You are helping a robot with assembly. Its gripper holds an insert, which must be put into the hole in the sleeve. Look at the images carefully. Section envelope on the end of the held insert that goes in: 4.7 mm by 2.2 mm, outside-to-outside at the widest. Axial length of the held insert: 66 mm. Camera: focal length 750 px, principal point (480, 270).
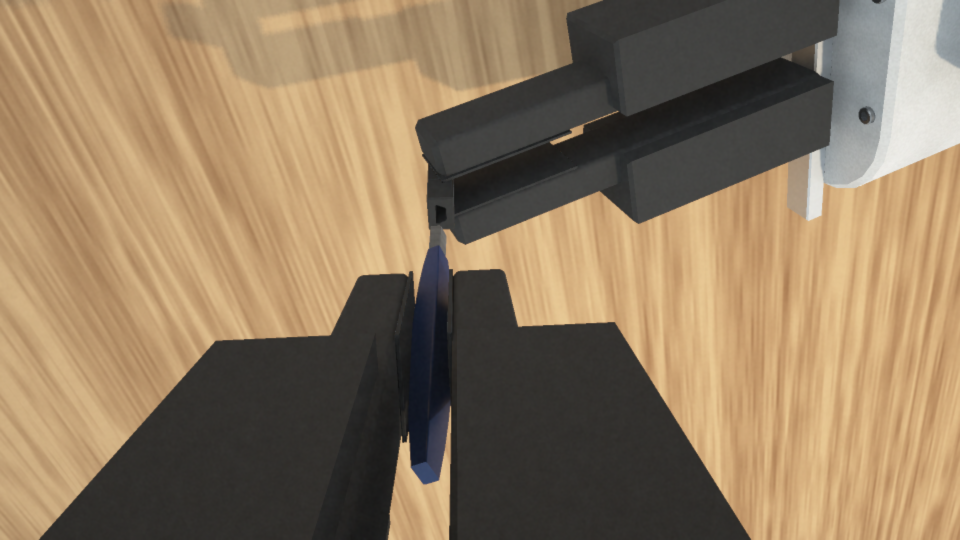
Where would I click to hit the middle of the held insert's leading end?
(439, 232)

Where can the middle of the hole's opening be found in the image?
(440, 214)

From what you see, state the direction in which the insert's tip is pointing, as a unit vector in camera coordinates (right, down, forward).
[-0.01, -0.58, 0.81]

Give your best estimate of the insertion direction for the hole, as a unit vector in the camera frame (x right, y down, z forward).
[-0.04, -0.54, 0.84]

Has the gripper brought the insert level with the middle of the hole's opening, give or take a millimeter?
no

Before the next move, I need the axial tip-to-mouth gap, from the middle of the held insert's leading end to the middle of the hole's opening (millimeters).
16 mm

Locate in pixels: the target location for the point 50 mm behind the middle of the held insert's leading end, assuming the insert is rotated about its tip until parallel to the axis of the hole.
(437, 384)

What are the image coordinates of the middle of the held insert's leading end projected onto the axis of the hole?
(440, 248)

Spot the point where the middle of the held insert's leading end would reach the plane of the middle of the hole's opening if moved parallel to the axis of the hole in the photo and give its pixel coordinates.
(439, 199)

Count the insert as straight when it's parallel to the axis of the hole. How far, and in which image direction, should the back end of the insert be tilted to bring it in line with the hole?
1.5° to the right

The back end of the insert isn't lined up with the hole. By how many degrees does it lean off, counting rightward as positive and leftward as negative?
-1.5°

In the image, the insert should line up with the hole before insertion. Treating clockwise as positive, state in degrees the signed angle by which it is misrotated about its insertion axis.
-22.3°

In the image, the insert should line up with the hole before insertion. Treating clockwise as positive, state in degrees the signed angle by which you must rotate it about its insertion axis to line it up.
+22.3°

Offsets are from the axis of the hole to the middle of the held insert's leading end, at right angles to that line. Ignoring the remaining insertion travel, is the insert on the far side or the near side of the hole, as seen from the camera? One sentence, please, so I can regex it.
It is on the near side.

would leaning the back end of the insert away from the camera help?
no

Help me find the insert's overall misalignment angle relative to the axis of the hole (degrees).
3.1 deg
